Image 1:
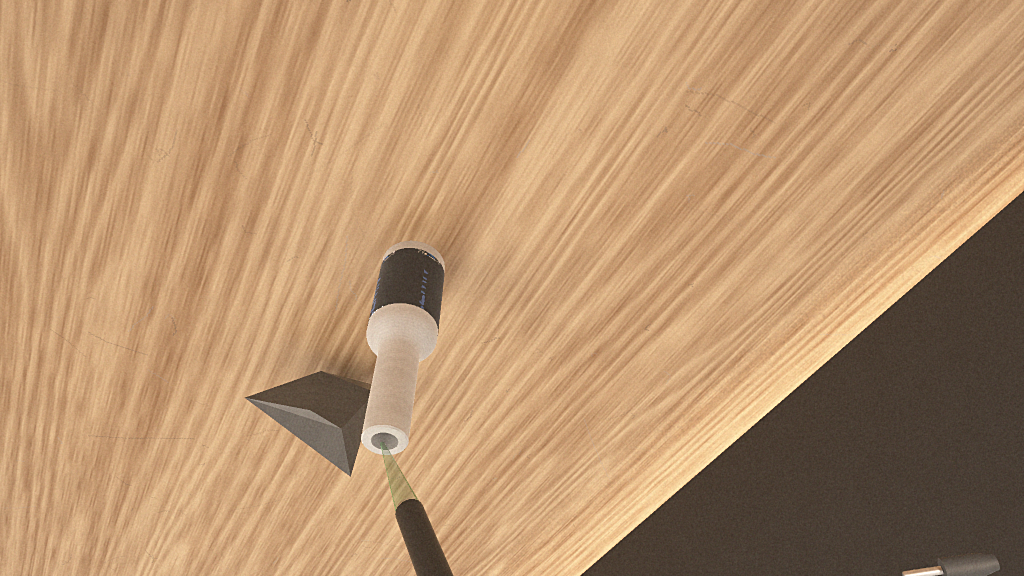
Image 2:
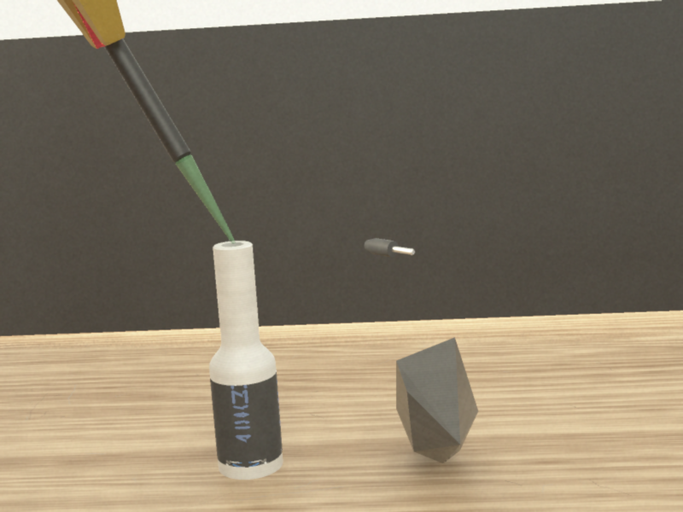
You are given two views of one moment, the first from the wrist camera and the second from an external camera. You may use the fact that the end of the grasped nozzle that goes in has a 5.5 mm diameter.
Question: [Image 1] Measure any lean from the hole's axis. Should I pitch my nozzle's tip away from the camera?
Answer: No.
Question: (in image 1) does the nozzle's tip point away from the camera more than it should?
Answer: yes
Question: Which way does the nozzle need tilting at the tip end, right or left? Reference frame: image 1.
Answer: Right
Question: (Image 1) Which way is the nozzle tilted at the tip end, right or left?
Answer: Left
